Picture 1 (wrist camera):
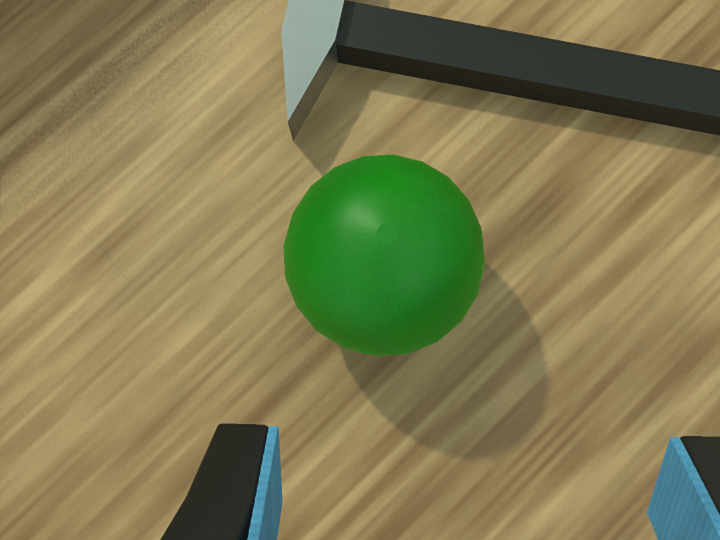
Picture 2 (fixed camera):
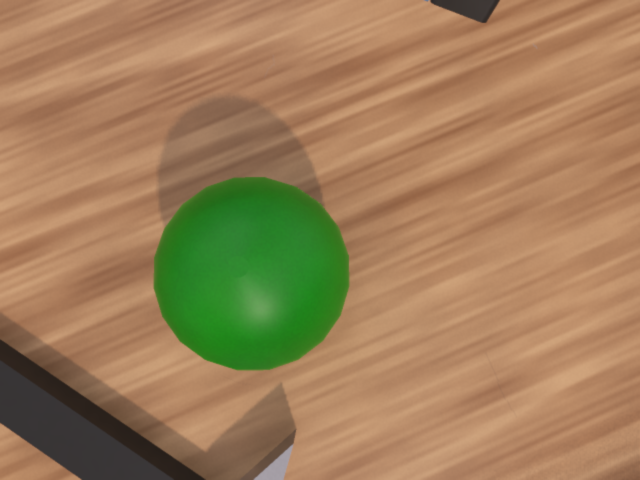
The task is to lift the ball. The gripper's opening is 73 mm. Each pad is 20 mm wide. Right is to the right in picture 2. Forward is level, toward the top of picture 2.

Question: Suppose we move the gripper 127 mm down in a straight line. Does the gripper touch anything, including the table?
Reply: Yes
